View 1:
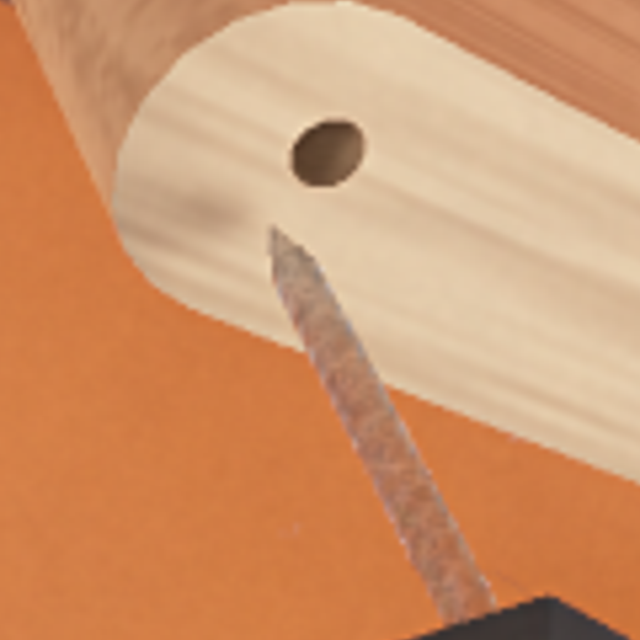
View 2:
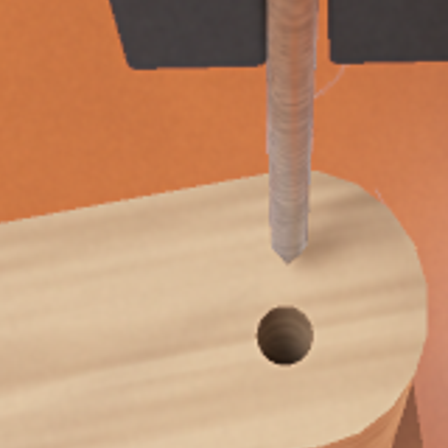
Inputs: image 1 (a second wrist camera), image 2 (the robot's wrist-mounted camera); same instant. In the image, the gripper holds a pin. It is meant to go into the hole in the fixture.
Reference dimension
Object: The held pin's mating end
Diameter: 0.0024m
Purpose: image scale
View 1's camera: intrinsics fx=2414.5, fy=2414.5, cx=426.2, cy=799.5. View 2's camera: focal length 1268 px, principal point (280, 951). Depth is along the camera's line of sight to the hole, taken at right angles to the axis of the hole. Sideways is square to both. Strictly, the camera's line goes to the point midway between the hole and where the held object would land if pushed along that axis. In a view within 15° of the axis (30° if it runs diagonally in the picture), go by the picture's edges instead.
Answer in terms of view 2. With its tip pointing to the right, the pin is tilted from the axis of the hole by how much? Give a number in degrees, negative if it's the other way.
0.0
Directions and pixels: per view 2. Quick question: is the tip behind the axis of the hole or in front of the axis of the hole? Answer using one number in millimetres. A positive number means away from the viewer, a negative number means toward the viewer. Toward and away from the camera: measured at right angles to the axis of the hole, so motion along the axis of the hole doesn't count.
+4
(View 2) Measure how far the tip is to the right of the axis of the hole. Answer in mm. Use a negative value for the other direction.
0
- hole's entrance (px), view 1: (328, 153)
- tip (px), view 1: (272, 229)
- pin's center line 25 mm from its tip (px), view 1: (458, 589)
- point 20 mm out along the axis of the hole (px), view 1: (479, 427)
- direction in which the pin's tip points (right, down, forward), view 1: [-0.34, -0.74, 0.58]
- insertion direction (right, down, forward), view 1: [-0.34, -0.74, 0.58]
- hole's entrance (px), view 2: (285, 335)
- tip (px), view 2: (288, 261)
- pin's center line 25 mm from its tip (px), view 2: (291, 37)
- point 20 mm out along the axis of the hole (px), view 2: (286, 196)
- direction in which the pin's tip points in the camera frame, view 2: [0.00, -0.13, 0.99]
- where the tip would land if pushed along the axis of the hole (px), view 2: (288, 269)
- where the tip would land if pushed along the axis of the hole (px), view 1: (264, 214)
